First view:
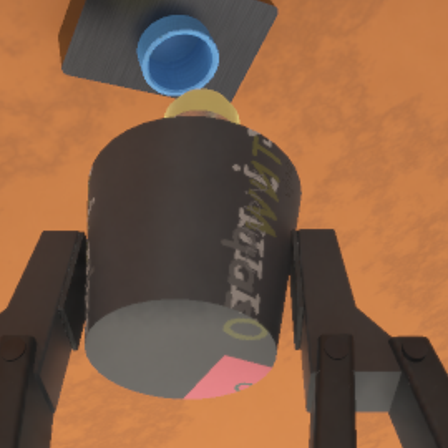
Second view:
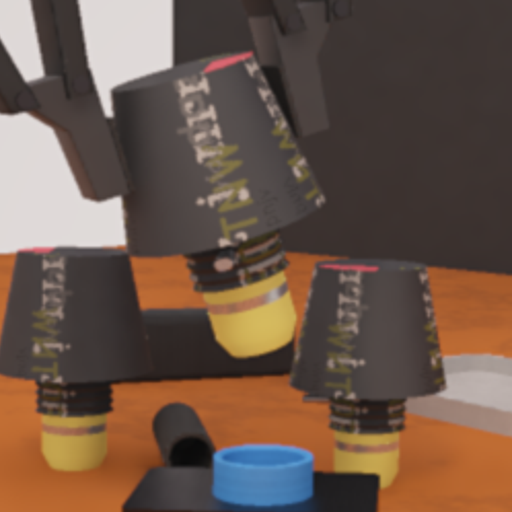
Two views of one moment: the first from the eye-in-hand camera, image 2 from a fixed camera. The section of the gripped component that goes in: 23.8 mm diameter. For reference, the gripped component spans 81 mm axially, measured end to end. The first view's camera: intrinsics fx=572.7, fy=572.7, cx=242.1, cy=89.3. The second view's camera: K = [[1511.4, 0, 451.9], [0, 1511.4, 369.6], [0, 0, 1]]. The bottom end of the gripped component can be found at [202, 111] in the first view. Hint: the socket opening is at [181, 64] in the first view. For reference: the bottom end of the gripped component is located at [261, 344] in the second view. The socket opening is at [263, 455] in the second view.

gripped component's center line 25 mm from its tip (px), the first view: [198, 166]
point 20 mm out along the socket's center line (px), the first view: [194, 94]
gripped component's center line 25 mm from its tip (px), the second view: [237, 263]
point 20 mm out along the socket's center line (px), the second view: [264, 388]
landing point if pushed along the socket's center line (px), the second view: [260, 453]
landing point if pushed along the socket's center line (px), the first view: [180, 59]
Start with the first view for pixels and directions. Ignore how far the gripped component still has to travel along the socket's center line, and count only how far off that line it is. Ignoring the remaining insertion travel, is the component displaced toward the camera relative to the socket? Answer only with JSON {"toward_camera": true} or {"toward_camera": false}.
{"toward_camera": true}
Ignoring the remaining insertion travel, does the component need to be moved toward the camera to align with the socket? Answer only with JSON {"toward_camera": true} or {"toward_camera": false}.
{"toward_camera": false}
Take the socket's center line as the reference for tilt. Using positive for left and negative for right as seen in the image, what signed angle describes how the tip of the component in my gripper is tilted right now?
-17.5°
